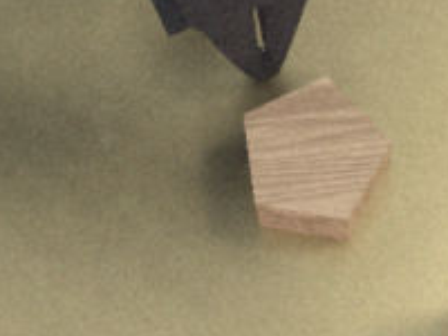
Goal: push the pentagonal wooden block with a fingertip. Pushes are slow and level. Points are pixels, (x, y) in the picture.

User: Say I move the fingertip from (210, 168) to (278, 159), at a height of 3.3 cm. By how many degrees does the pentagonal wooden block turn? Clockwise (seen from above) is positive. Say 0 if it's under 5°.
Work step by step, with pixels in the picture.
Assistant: In the picture, it goes mostly right.
The center of mass is at (314, 163). Projected to the push's height, it's at (313, 155).
The push's line passes through the center of mass.
Pushing right, through the center of mass, slides it with almost no turn.
Answer: 0
